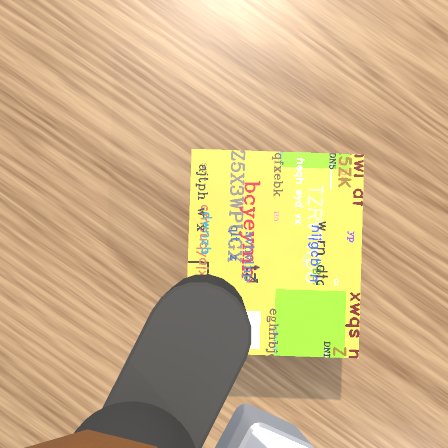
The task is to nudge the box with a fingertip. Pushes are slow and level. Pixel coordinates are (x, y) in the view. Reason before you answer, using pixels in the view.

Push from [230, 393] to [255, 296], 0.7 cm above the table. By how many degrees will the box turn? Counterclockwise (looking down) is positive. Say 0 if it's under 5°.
Center of mass: [270, 252]
The line of the push goes through the center of mass.
That leaves almost no lever to turn it.
Answer: 0
